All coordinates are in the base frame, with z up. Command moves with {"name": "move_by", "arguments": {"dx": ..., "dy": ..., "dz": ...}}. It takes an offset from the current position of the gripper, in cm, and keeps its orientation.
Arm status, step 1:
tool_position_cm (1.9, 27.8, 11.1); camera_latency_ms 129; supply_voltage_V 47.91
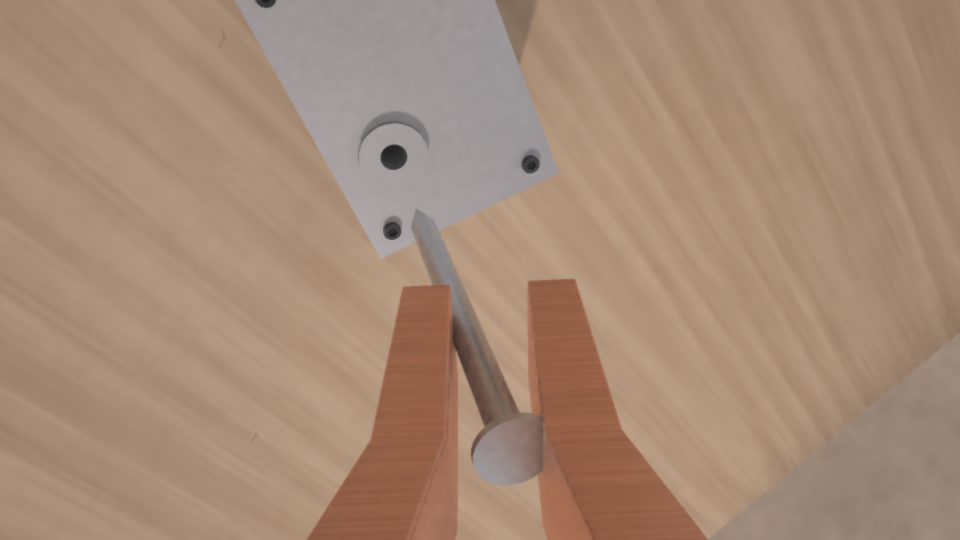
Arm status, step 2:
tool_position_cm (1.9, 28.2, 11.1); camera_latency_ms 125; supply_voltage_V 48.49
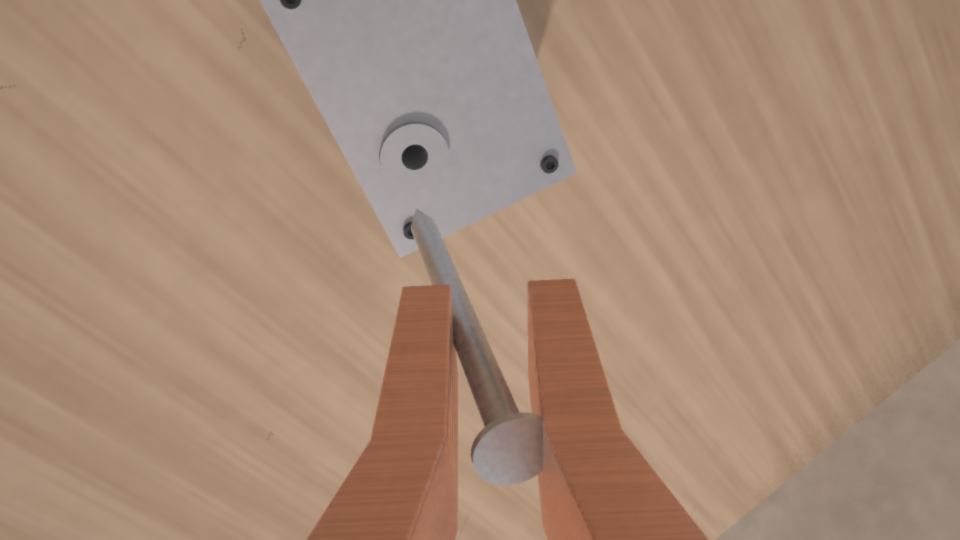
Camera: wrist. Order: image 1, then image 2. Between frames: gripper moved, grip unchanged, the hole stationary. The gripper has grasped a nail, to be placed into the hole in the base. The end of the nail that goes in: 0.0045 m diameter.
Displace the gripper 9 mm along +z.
{"name": "move_by", "arguments": {"dx": 0.0, "dy": 0.0, "dz": 0.9}}
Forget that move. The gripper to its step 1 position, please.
{"name": "move_by", "arguments": {"dx": 0.0, "dy": -0.4, "dz": 0.0}}
